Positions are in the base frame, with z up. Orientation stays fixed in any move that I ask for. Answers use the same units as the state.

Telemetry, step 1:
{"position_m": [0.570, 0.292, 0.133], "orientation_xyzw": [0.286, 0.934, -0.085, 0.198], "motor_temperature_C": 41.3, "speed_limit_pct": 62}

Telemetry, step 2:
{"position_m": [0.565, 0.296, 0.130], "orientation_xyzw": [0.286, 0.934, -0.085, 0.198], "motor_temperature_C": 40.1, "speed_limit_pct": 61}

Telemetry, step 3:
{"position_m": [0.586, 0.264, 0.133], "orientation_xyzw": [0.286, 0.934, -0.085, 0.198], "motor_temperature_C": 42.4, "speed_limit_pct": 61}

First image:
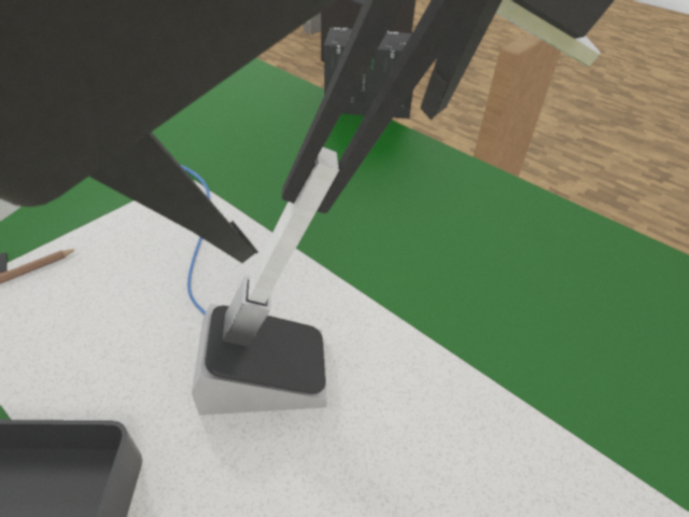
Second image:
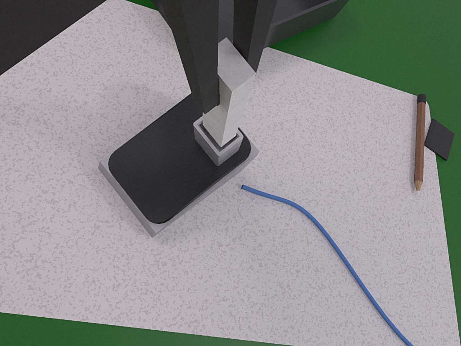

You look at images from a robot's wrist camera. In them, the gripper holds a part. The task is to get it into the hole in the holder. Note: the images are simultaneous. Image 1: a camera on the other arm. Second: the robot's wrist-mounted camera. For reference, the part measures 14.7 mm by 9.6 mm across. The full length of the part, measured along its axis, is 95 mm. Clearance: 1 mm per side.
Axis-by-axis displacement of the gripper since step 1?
[0.016, -0.028, 0.000]
